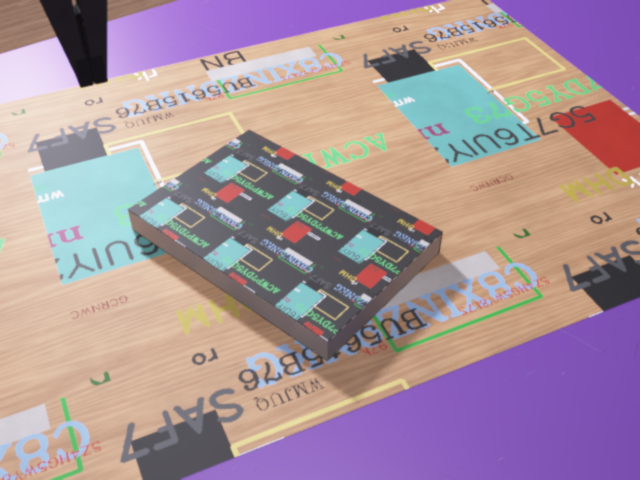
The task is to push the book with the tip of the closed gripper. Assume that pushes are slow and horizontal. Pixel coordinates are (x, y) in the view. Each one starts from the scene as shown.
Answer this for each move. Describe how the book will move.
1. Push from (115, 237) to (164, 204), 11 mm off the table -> It slides, and turns clockwise by about 15° (seen from above).
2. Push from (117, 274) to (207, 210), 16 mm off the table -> It slides, and turns clockwise by about 20° (seen from above).
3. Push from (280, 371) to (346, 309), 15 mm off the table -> It slides, and turns counterclockwise by about 15° (seen from above).
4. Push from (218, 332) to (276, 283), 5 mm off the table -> It slides, and turns counterclockwise by about 10° (seen from above).
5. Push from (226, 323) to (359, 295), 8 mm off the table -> It slides, and turns counterclockwise by about 30° (seen from above).
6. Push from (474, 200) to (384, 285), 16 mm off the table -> It slides, and turns clockwise by about 25° (seen from above).
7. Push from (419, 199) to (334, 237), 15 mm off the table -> It slides, and turns clockwise by about 20° (seen from above).
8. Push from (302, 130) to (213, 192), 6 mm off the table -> It slides, and turns counterclockwise by about 30° (seen from above).
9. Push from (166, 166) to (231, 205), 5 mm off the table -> It slides along with almost no turn.
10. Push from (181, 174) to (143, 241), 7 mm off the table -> It slides, and turns counterclockwise by about 20° (seen from above).
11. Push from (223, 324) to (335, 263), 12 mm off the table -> It slides, and turns counterclockwise by about 30° (seen from above).
